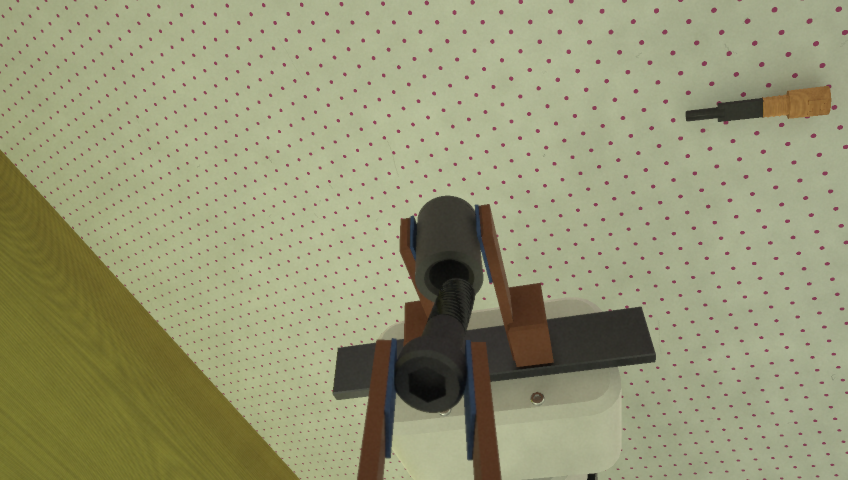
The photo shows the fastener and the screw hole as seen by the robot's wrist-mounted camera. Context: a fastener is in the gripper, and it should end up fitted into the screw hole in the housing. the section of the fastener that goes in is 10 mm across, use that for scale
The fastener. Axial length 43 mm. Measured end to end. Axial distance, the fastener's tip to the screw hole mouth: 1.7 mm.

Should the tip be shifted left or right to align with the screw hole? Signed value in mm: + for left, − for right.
+2.2
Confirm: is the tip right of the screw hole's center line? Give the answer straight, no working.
yes
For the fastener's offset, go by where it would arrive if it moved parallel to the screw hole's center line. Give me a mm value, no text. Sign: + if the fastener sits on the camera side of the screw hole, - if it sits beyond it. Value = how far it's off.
-3.8
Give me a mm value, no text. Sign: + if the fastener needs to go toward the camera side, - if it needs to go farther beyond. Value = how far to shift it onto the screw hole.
3.8
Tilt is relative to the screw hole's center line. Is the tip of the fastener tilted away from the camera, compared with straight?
Yes
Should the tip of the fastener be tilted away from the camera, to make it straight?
No
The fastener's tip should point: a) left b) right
a
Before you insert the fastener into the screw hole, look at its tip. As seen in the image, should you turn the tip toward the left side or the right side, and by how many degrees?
The left side, 10.1 degrees
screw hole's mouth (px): [449, 278]
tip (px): [457, 293]
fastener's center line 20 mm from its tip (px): [445, 330]
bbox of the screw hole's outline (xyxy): [428, 262, 469, 294]
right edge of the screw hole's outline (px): [469, 277]
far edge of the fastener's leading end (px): [457, 309]
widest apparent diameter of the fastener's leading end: 35 px
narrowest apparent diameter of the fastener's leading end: 31 px
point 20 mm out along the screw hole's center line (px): [451, 330]
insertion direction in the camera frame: [0.01, -0.57, 0.82]
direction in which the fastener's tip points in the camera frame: [0.20, -0.36, 0.91]
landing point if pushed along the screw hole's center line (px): [457, 289]
